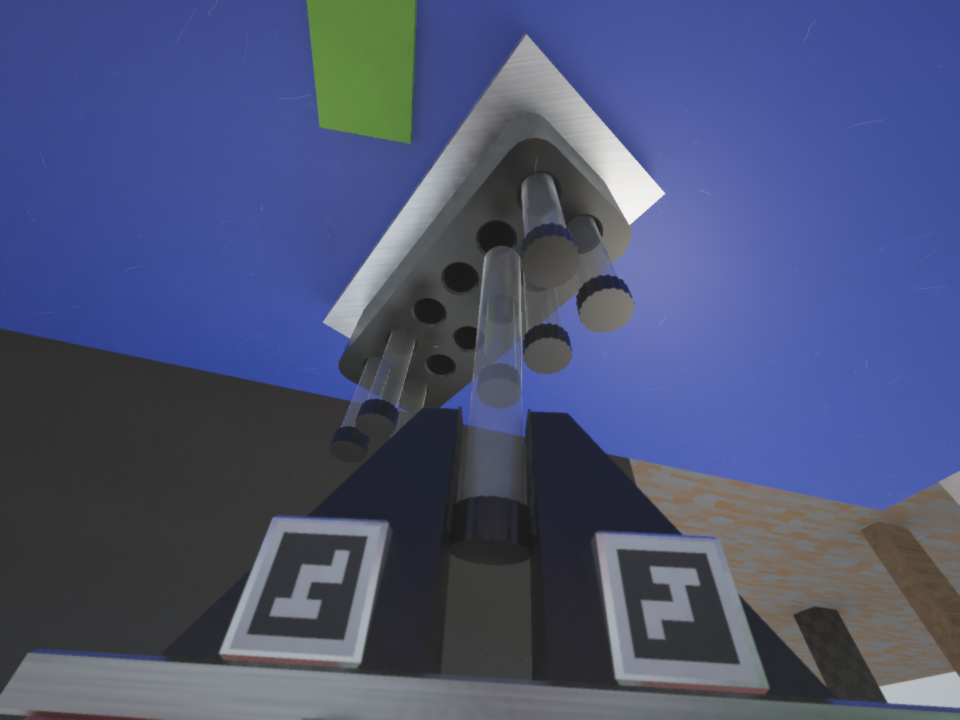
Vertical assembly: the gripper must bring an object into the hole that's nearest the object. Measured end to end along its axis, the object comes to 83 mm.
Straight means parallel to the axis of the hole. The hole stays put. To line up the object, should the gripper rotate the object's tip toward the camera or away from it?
Rotate the tip 7° away from the camera.
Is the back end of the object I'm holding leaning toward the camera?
No.
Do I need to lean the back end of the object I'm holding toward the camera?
Yes.
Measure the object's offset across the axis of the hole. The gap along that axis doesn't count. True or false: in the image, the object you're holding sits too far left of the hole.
False
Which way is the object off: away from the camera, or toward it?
toward
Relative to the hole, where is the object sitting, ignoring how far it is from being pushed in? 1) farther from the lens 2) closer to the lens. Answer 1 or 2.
2
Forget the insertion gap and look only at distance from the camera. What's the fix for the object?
Move it away from the camera.
